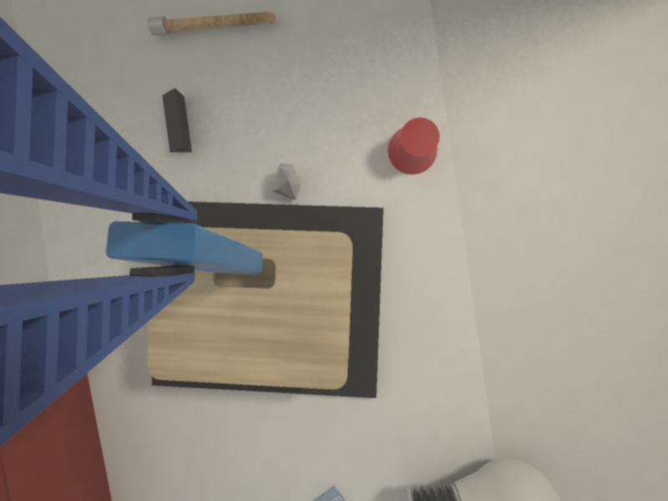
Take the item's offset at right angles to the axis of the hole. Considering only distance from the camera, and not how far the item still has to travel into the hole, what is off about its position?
It is too far from the camera

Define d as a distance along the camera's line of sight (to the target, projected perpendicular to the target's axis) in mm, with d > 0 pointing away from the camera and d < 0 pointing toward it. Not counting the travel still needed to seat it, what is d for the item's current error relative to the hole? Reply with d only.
1.7

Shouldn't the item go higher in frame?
No

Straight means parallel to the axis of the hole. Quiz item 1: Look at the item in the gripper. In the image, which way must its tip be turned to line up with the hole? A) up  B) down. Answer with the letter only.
A

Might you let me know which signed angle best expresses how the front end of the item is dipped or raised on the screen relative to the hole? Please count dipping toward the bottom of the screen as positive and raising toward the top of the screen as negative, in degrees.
+6°

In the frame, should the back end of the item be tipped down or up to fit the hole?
down
